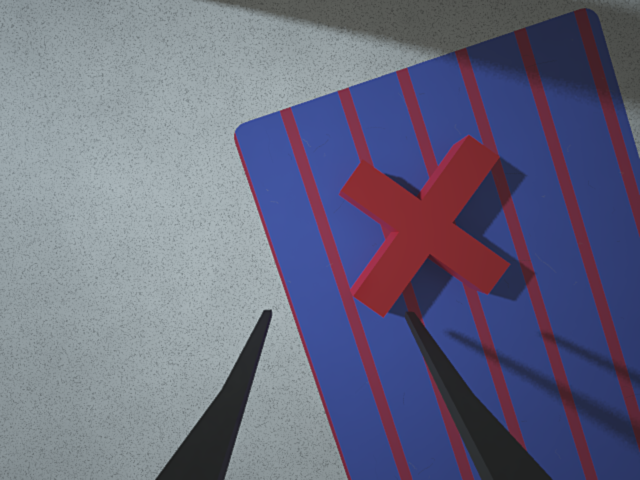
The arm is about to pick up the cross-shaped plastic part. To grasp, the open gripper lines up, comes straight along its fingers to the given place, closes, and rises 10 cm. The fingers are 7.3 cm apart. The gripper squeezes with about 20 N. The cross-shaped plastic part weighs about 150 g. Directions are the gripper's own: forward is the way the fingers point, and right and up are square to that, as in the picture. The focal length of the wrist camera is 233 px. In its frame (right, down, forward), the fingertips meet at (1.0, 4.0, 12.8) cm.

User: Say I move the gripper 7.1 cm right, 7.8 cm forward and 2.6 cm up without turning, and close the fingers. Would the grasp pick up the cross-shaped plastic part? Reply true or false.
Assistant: true

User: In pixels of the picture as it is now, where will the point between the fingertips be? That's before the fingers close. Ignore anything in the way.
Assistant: (420, 226)

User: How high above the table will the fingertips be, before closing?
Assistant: 1.4 cm

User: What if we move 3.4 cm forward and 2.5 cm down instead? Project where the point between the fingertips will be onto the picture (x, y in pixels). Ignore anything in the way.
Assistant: (334, 309)

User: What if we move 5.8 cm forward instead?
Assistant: (333, 263)

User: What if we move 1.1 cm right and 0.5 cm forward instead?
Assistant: (357, 307)

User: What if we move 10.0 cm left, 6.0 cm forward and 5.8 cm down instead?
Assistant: (217, 320)

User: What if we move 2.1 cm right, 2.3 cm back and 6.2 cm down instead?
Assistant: (375, 432)

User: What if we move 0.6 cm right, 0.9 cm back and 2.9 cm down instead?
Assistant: (347, 365)

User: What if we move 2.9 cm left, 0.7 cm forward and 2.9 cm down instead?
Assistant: (289, 342)

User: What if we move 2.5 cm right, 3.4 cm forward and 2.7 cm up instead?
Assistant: (375, 245)
